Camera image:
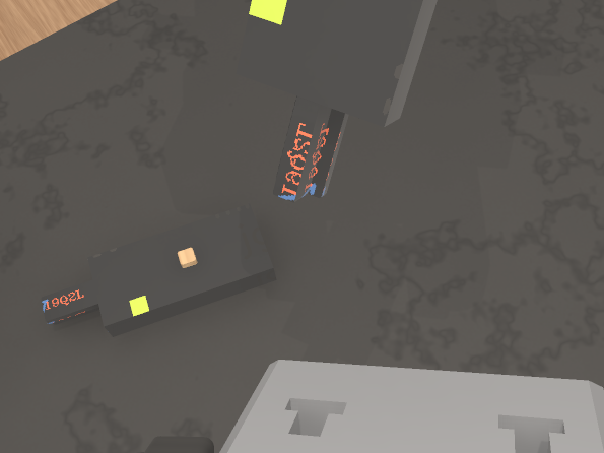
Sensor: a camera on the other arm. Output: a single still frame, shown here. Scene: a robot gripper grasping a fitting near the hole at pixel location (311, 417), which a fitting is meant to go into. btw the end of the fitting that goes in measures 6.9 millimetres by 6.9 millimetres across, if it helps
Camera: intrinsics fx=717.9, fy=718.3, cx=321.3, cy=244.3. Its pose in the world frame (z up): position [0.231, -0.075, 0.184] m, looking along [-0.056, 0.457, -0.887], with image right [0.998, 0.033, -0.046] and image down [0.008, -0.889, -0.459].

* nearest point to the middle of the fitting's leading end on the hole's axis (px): (297, 221)
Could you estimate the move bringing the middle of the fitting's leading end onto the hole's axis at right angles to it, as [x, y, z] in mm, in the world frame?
[1.6, -8.9, 8.1]
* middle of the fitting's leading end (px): (293, 192)
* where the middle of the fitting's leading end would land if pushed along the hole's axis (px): (306, 369)
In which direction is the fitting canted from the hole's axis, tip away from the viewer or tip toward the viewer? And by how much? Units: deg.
5 degrees away
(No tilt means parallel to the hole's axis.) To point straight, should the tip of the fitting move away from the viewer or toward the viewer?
toward
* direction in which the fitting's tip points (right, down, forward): [-0.26, 0.88, 0.40]
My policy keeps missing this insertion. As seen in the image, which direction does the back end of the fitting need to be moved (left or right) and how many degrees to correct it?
Left, 18 degrees
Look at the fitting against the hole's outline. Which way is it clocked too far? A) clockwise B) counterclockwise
A
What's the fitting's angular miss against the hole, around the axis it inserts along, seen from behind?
8 degrees clockwise
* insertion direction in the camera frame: [0.06, 0.93, 0.35]
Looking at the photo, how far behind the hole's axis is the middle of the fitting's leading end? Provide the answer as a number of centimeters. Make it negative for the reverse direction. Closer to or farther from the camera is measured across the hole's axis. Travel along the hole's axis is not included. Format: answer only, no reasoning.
1.2
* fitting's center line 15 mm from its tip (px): (322, 82)
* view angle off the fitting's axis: 70 degrees
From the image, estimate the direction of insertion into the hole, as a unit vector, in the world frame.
[0.04, -0.67, -0.74]
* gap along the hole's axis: 2.7 cm
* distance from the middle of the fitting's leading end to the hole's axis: 1.2 cm
